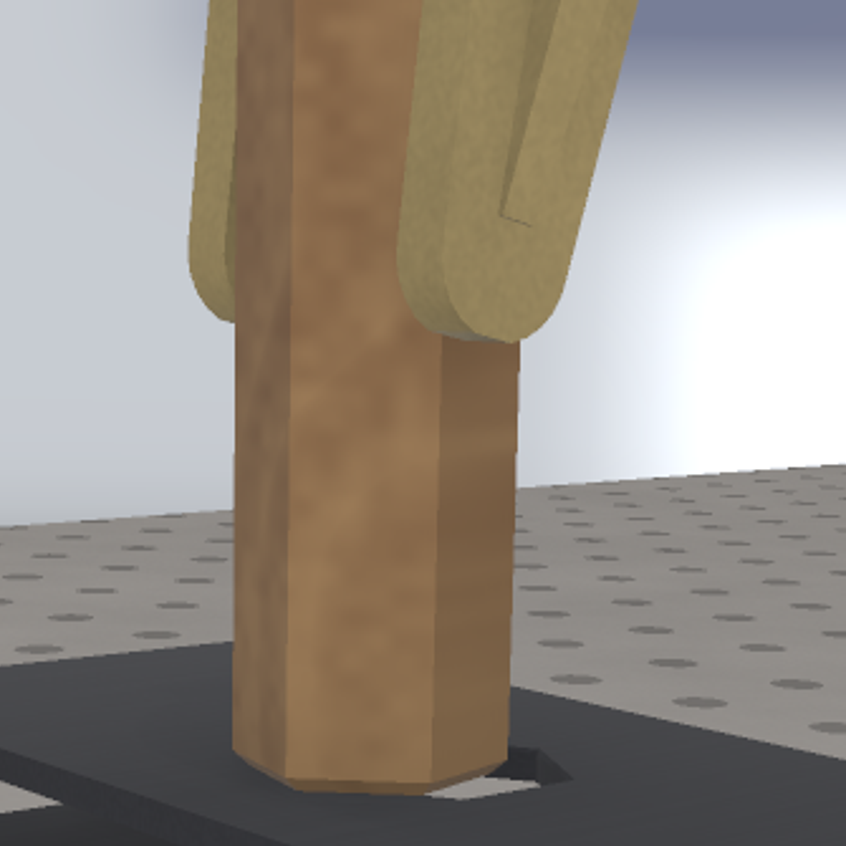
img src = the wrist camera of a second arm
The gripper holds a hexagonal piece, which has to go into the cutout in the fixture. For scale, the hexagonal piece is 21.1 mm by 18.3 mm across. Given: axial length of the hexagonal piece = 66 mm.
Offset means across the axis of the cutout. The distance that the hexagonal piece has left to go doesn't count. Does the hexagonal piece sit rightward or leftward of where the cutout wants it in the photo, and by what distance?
Leftward, 5.1 mm

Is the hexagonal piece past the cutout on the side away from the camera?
No

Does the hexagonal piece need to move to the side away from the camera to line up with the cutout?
Yes
